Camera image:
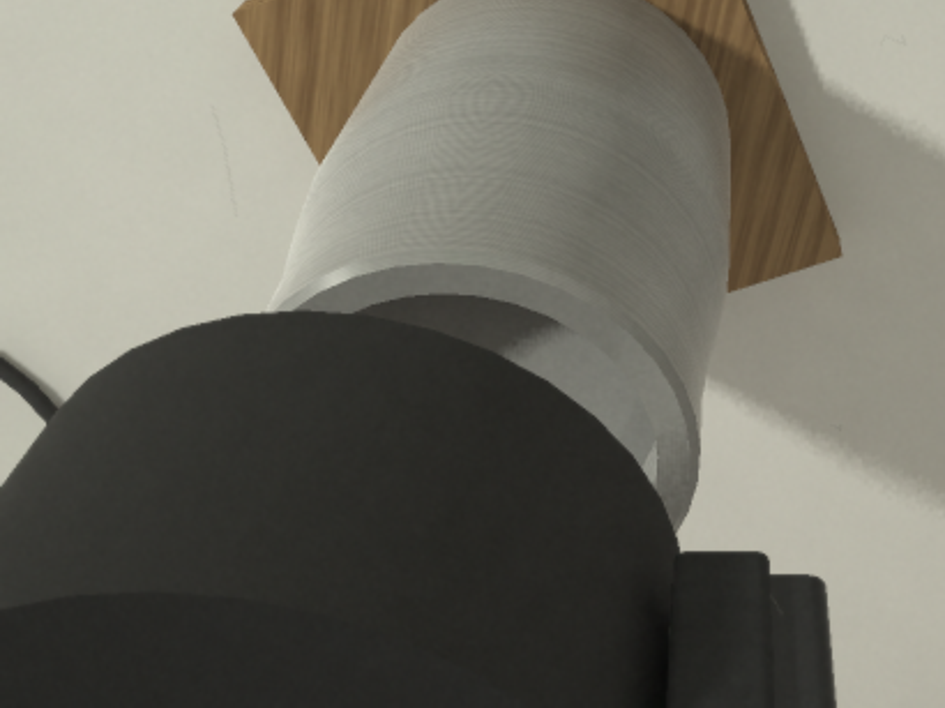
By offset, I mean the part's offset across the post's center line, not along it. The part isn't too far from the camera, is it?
No, it isn't.
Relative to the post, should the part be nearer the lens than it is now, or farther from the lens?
Farther
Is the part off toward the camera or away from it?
toward
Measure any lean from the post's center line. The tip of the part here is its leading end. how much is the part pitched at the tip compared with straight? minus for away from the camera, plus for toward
+2°
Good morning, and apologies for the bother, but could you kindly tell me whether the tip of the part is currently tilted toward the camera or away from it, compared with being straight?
Toward
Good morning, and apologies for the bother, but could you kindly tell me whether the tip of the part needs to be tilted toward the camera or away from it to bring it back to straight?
Away
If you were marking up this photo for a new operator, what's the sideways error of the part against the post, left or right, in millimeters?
Left, 6.3 mm
